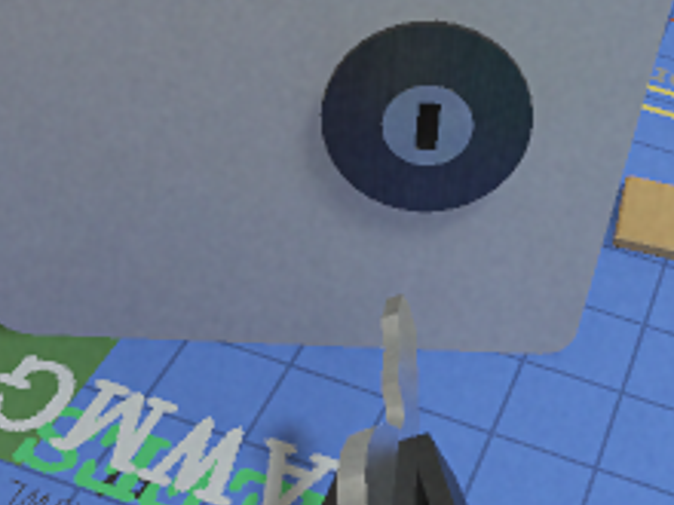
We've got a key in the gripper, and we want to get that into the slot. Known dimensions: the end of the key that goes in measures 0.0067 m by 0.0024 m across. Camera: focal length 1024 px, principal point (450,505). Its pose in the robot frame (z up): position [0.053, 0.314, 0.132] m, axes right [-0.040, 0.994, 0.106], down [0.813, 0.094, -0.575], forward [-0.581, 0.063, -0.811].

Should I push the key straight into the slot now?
No. Twist the key 29° clockwise, as seen from its back end. Shift the key 5.1 mm right and 12.2 mm towards the camera. Then guide it straight in.
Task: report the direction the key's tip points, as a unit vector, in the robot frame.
[-1.00, -0.09, 0.02]
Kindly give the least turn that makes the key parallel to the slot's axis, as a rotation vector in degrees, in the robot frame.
[0, -1, 0]
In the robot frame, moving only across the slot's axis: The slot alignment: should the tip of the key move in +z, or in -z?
+z
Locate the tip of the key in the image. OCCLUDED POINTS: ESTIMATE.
(397,301)
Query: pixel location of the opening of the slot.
(427,126)
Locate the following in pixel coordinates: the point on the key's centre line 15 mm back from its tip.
(399,384)
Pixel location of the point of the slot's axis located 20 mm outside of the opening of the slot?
(433,220)
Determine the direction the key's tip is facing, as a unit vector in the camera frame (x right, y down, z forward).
[-0.04, -0.83, 0.56]
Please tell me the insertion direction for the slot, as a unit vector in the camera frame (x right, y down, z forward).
[-0.05, -0.82, 0.57]
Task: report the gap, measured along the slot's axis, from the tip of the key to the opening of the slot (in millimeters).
21.8
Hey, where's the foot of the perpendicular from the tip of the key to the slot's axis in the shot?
(433,229)
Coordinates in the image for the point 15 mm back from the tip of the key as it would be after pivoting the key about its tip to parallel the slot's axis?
(399,382)
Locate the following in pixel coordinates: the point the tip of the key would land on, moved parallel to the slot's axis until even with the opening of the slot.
(395,198)
